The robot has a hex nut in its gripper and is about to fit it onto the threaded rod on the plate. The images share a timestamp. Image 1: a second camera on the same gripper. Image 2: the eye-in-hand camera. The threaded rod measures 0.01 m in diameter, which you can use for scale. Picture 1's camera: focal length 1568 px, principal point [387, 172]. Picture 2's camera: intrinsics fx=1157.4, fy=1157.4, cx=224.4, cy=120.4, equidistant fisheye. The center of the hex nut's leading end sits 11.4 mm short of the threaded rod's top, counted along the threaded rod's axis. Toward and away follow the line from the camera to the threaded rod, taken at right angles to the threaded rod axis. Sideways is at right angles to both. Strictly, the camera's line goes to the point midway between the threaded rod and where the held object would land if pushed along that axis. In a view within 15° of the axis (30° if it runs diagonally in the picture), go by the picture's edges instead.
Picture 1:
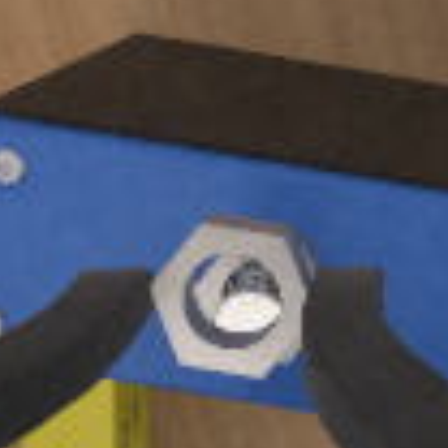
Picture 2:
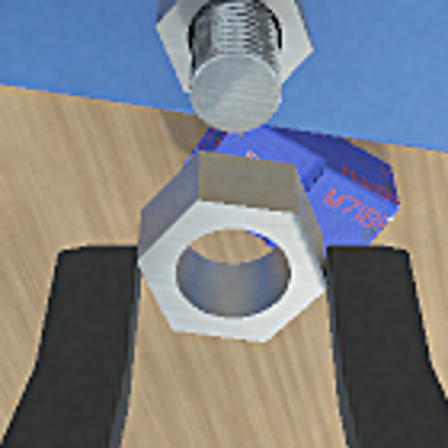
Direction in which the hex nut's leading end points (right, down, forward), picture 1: [0.02, -0.13, 0.99]
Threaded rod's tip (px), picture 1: [251, 328]
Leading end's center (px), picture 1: [240, 285]

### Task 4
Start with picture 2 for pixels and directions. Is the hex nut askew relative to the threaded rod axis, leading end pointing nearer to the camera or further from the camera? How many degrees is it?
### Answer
Nearer, 2.3 deg

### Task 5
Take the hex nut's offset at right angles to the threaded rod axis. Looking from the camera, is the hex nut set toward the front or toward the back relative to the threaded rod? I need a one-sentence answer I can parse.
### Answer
It is set toward the back.

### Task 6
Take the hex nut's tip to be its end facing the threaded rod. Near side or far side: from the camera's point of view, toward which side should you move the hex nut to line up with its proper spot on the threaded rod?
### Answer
Near side
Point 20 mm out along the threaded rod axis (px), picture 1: [231, 377]
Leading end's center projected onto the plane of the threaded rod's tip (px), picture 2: [232, 161]
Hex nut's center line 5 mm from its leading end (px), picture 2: [233, 252]
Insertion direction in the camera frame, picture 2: [0.00, -0.49, 0.87]
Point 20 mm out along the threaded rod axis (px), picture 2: [235, 199]
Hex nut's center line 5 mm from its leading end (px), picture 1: [235, 294]
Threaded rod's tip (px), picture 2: [235, 94]
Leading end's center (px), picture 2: [232, 221]
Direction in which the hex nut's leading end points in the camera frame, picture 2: [0.00, -0.53, 0.85]
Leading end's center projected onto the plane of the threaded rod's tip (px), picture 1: [251, 263]
